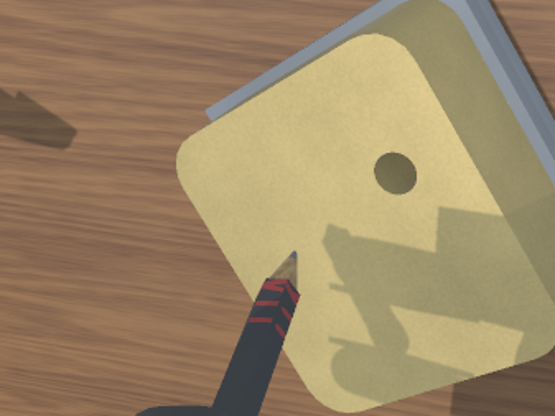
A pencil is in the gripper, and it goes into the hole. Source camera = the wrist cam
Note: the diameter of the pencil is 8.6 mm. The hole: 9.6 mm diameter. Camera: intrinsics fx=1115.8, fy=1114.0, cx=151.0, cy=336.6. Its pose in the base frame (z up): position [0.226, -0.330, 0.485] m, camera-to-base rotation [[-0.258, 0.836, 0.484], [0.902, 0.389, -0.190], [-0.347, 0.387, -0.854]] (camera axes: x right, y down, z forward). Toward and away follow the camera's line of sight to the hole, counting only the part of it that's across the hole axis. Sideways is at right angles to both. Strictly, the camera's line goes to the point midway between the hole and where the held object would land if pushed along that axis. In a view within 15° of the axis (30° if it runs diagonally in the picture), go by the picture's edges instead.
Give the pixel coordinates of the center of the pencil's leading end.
(294, 252)
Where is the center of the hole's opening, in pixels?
(395, 173)
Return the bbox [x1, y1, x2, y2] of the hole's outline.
[374, 152, 416, 194]
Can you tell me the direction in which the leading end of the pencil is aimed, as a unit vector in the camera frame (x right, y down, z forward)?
[0.29, -0.56, 0.78]
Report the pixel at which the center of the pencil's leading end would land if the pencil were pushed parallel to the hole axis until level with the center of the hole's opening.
(341, 208)
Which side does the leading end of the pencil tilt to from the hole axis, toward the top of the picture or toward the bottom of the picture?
Up
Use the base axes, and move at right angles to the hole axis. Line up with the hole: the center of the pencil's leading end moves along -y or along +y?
+y
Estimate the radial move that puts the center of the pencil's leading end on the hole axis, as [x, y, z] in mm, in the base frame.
[-12.9, 8.3, 4.2]
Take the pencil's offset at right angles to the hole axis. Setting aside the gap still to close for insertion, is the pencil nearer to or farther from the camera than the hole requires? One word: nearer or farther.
farther
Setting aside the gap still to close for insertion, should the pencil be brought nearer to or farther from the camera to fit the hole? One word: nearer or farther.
nearer
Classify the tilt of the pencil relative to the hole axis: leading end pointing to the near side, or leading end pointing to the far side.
Far side
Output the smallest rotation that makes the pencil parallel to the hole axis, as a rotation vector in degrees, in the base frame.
[16, 2, -3]
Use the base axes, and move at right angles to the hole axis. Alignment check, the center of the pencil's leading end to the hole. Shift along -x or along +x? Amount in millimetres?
12.9 mm -x
